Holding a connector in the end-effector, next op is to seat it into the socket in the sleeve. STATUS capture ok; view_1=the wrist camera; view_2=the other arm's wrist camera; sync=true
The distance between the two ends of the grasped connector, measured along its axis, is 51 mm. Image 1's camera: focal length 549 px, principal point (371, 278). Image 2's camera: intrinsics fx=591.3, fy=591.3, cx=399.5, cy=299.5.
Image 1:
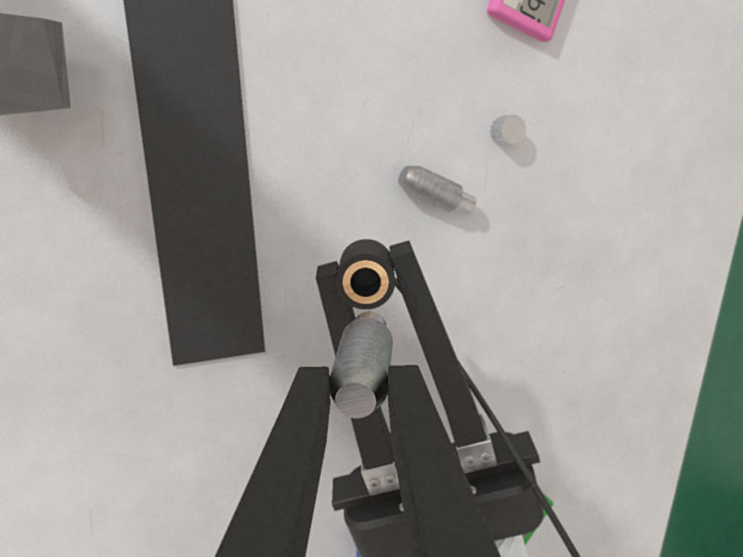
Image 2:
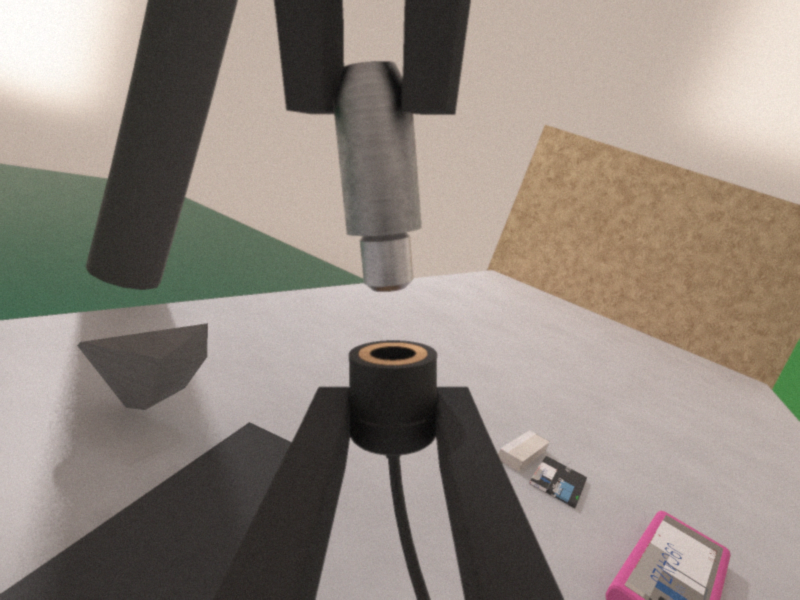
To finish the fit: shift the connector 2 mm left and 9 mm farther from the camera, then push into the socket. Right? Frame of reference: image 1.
Not yet. That move goes the wrong way. Tilt the connector's back end 4° right, pivoting on its tip. Shift the connector 2 mm left and 9 mm closer to the camera. Then guide it straight in.
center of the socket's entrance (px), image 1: (365, 282)
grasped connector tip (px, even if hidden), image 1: (370, 324)
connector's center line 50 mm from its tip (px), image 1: (355, 399)
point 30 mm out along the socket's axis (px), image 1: (364, 310)
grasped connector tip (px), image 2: (389, 288)
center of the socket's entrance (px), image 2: (392, 353)
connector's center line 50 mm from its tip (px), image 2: (369, 68)
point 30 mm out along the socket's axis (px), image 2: (392, 240)
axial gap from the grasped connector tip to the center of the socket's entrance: 20 mm
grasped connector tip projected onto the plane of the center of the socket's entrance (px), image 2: (389, 365)
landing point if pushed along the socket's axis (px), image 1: (370, 304)
